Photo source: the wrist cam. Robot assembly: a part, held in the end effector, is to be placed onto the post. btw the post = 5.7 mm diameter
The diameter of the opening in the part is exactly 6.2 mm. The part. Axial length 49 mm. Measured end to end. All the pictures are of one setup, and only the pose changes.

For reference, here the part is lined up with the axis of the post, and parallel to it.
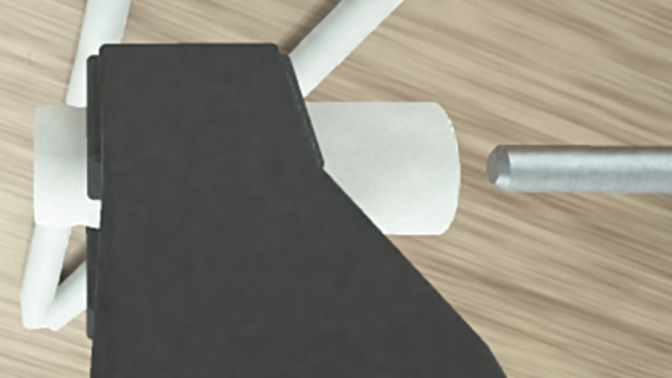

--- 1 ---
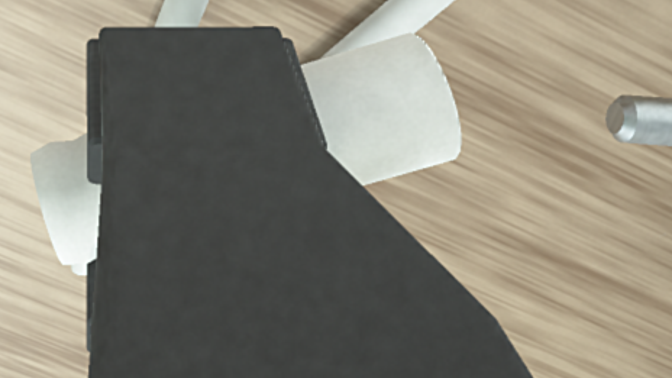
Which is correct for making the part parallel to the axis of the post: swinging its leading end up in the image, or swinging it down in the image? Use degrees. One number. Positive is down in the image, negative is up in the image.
21
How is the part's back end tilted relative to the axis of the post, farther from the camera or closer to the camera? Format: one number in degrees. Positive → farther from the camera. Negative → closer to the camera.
5
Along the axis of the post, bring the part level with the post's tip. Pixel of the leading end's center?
(607, 107)

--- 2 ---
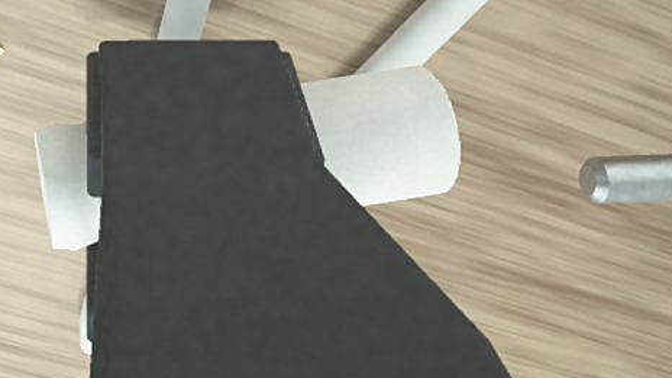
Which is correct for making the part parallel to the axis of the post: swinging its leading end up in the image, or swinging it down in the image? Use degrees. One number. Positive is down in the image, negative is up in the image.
7
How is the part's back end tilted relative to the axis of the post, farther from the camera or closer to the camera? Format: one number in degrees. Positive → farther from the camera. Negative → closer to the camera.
-1
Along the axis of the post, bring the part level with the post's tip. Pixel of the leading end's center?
(578, 122)

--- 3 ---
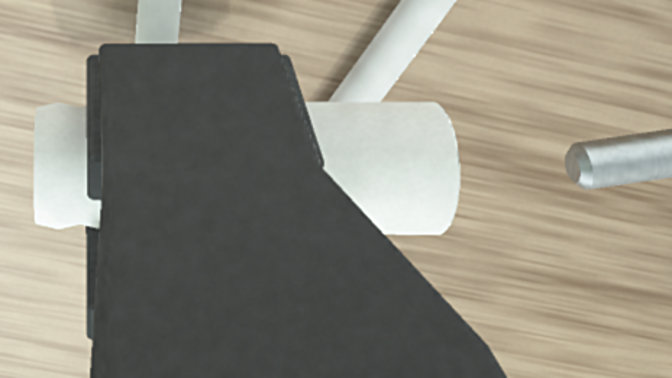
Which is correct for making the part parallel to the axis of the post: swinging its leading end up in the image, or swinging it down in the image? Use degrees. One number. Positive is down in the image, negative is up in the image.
-9
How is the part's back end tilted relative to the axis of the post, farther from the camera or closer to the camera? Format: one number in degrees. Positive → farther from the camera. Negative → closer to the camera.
-2
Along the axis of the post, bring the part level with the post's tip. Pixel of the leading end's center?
(568, 148)

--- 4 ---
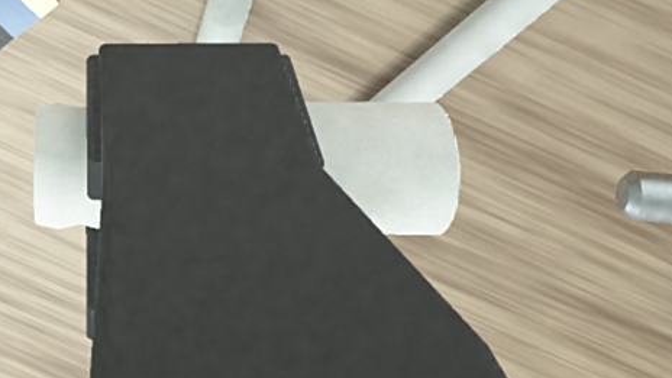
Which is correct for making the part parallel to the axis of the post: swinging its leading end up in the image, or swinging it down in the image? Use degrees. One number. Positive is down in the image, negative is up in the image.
5
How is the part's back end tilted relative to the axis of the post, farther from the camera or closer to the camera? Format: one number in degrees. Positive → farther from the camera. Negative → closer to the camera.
-7
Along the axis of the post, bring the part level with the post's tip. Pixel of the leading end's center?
(618, 184)
